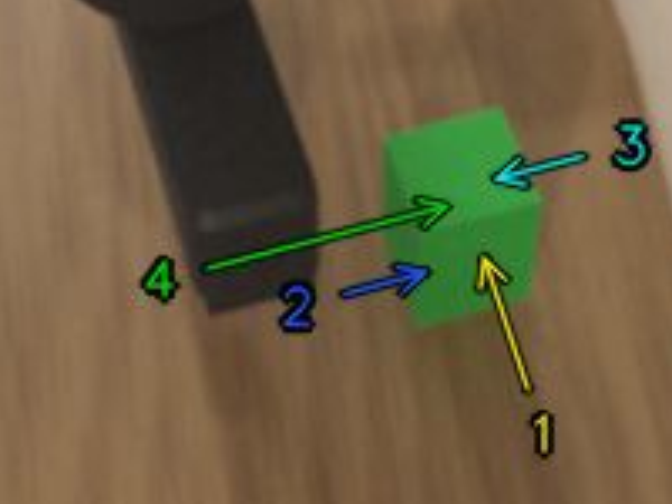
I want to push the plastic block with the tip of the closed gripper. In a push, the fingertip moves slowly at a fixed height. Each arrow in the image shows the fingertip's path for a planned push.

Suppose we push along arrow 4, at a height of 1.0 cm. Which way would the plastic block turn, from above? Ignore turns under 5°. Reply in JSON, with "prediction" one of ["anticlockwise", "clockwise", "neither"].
{"prediction": "clockwise"}
